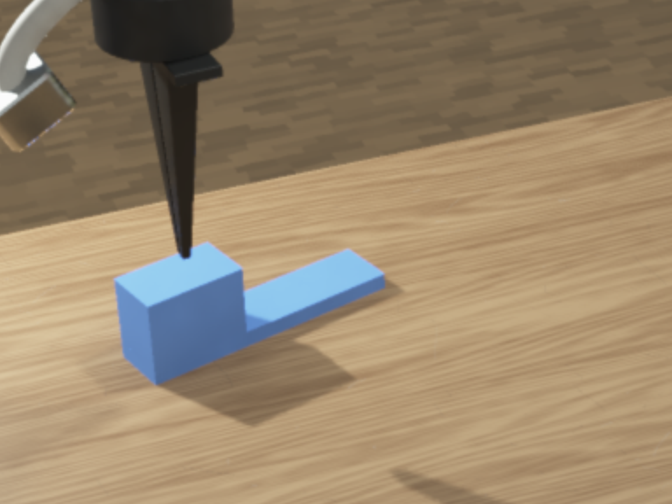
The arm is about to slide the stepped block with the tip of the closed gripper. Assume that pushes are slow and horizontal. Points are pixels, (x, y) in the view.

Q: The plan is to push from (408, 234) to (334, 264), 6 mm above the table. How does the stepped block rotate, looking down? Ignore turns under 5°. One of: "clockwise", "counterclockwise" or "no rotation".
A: no rotation
